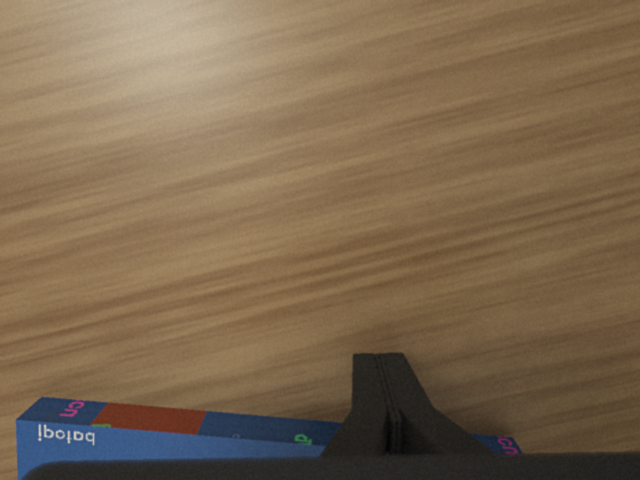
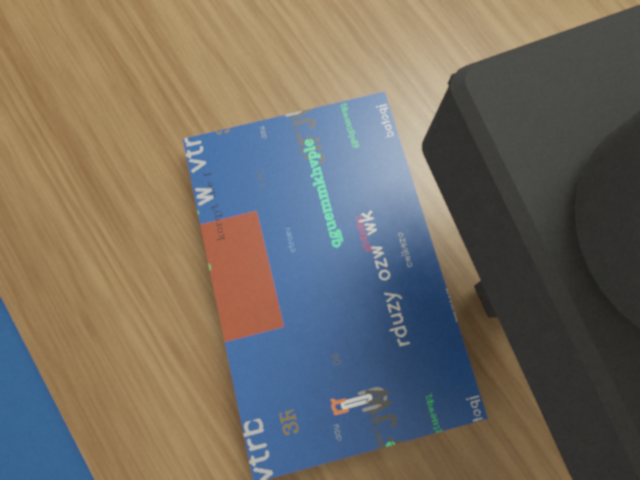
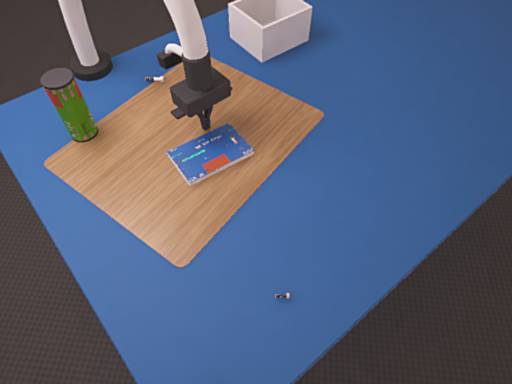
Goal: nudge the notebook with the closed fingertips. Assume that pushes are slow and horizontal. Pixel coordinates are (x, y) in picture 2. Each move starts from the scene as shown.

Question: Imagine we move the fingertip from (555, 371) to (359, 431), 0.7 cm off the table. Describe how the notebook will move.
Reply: It slides, and turns clockwise by about 25° (seen from above).

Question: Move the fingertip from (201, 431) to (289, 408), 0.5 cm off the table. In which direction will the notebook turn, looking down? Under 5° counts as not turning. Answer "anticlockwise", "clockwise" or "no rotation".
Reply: anticlockwise

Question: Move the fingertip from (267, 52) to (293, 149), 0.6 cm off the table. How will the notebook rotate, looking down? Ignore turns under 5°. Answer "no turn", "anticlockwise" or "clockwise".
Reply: no turn

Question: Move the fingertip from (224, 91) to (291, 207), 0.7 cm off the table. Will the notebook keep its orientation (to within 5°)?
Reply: Yes

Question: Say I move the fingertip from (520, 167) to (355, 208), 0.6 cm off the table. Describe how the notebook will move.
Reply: It slides, and turns counterclockwise by about 15° (seen from above).

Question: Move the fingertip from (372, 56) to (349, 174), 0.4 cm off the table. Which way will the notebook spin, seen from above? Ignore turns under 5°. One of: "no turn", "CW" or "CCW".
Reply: no turn
